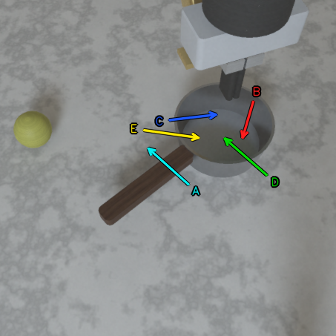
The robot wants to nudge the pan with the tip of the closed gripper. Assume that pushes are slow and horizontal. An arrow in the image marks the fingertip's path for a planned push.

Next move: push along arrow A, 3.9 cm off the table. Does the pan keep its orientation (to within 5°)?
No.
